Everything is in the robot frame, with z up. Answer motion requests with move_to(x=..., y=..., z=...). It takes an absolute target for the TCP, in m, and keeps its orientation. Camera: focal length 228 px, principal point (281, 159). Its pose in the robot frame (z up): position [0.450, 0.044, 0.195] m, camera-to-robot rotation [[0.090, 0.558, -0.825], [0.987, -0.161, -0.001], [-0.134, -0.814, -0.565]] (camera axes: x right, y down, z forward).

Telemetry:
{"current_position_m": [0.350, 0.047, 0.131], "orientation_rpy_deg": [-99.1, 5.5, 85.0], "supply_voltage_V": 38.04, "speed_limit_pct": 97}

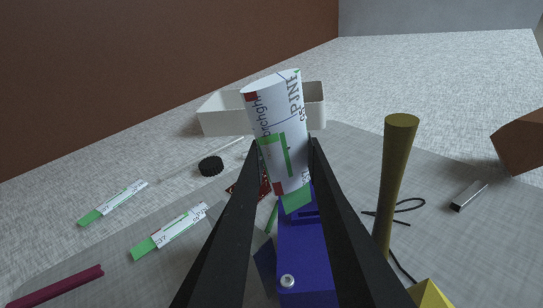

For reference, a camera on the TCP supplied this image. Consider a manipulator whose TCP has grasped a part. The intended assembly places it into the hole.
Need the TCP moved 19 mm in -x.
move_to(x=0.331, y=0.047, z=0.131)
